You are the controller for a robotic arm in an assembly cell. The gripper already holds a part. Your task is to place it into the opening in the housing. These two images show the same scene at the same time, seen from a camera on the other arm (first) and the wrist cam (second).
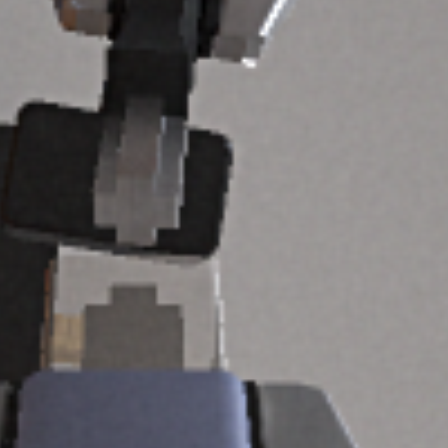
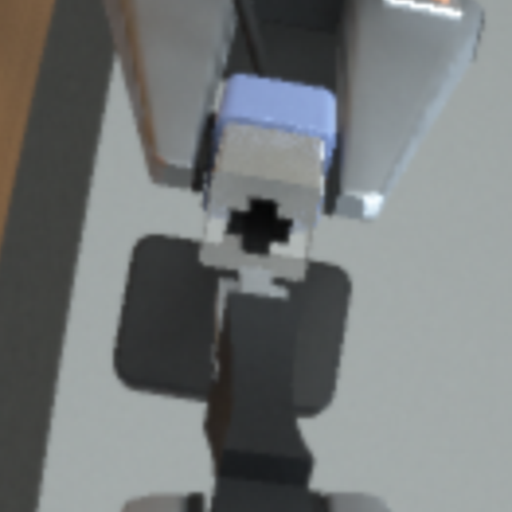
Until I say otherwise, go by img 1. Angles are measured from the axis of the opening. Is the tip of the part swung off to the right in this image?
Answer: No.
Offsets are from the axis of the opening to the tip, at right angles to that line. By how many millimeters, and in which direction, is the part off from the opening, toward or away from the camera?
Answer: 1.3 mm toward the camera
